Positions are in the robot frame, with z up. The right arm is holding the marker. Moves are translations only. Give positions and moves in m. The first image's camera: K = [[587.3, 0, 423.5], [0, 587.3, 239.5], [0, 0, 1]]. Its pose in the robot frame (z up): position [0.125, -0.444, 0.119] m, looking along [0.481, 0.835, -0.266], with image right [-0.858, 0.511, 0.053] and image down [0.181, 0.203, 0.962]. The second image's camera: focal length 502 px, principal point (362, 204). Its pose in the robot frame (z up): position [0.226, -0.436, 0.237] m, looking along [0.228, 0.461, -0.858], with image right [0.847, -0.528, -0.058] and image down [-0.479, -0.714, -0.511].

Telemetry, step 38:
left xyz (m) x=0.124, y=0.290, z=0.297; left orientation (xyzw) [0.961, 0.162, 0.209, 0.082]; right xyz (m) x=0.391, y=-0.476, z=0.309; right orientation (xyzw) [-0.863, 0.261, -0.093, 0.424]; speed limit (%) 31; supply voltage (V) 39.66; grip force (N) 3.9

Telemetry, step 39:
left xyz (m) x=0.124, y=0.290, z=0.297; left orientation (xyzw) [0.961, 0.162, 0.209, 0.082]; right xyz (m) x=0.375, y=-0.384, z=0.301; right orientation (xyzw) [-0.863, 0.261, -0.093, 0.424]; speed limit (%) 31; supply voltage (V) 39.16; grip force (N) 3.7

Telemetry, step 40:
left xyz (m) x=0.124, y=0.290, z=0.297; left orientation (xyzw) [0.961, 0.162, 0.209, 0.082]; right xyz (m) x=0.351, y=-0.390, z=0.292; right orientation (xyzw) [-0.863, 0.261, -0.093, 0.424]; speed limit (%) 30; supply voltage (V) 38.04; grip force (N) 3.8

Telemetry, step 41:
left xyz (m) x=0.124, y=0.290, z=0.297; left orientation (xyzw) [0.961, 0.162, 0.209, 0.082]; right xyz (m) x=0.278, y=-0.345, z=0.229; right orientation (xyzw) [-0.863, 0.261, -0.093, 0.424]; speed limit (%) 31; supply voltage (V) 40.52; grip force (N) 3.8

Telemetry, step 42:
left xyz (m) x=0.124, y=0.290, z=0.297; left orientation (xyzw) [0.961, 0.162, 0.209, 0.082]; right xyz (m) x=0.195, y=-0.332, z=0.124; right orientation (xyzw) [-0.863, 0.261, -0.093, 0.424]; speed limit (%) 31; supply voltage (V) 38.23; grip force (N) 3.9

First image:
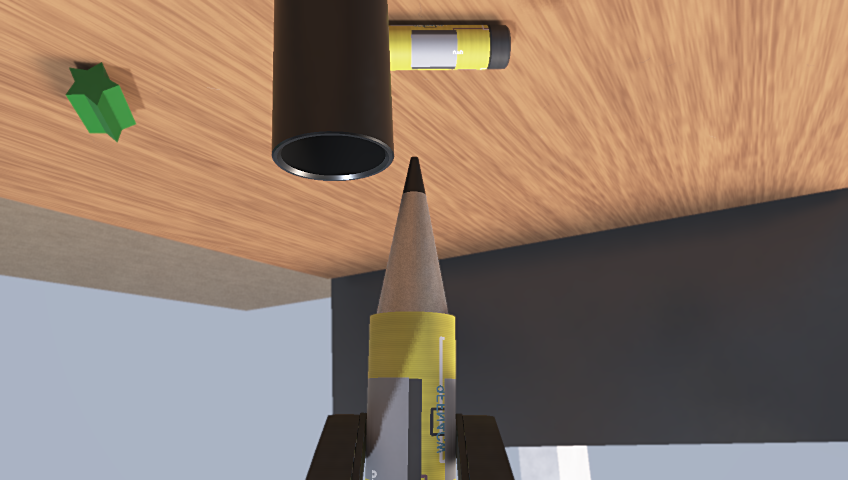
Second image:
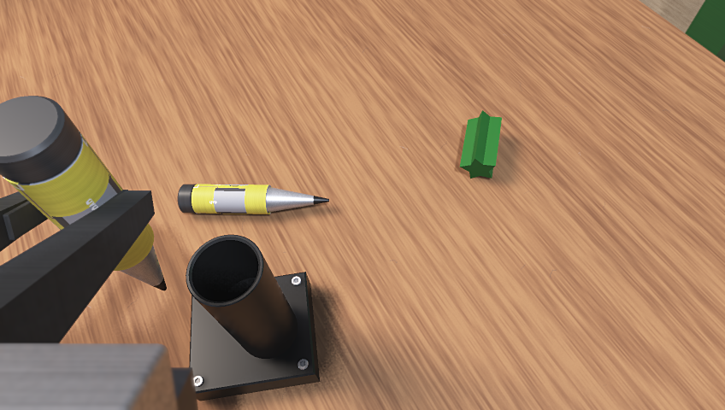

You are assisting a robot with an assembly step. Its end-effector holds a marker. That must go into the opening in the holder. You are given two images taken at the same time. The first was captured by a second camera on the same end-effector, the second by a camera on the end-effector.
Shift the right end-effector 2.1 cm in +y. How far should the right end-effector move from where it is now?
x=0.000, y=0.021, z=0.000
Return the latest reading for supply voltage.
38.23 V
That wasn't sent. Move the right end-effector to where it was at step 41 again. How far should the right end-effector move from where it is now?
x=0.083, y=-0.013, z=0.105
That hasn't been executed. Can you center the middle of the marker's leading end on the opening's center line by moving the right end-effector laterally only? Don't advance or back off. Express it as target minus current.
x=0.022, y=-0.003, z=0.000
